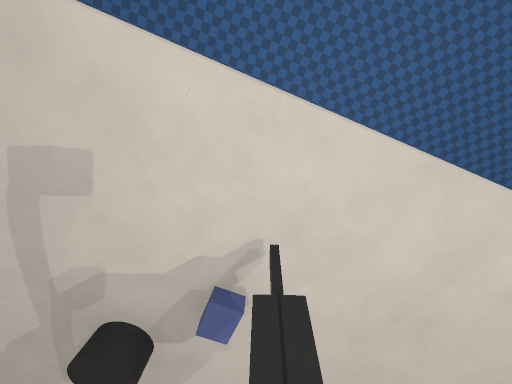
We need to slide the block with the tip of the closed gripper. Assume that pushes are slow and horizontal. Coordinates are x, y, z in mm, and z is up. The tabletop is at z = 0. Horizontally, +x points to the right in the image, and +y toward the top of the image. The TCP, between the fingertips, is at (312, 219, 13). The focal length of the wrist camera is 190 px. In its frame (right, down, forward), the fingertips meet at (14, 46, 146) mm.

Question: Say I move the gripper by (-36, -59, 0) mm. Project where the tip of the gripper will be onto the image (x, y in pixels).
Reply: (230, 307)

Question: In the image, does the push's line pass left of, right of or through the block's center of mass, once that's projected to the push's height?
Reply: Through it

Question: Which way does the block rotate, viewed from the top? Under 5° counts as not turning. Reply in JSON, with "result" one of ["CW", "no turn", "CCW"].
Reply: {"result": "no turn"}

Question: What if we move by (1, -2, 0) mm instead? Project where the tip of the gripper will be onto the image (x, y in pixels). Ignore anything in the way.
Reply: (275, 254)
